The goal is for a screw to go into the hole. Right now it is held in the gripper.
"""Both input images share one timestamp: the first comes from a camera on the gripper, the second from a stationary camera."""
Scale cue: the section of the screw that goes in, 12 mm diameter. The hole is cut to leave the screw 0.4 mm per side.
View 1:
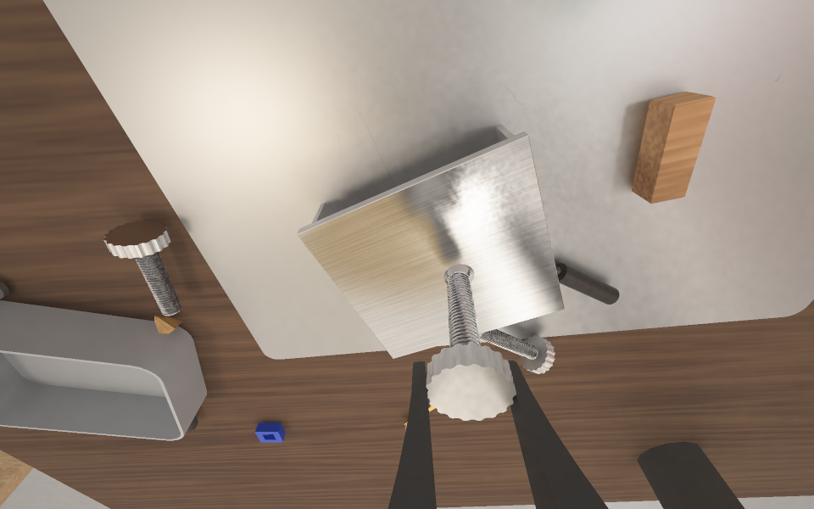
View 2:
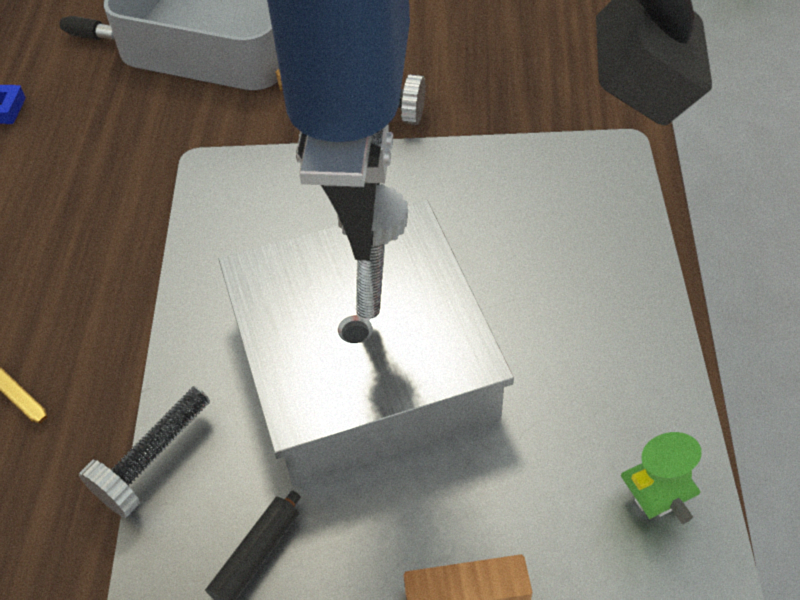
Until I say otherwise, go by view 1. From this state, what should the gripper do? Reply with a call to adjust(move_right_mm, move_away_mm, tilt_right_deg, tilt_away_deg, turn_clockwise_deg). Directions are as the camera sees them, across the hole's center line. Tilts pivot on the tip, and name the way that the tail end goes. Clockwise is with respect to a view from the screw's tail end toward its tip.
adjust(0.8, 6.9, 4, 6, 0)
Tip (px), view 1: [458, 280]
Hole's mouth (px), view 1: [459, 276]
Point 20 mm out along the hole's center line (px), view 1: [465, 301]
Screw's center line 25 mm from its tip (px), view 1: [461, 313]
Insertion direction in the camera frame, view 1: [-0.01, -0.58, 0.82]
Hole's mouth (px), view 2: [355, 329]
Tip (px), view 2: [367, 310]
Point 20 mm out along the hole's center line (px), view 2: [351, 303]
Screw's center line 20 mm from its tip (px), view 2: [369, 280]
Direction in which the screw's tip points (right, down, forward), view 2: [-0.06, 0.67, 0.74]
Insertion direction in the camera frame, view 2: [0.04, 0.60, 0.80]
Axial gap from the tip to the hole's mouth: 11.3 mm
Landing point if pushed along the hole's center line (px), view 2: [369, 325]
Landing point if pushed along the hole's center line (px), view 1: [455, 266]

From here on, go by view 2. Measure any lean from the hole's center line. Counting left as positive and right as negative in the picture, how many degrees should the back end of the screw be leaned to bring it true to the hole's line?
6°
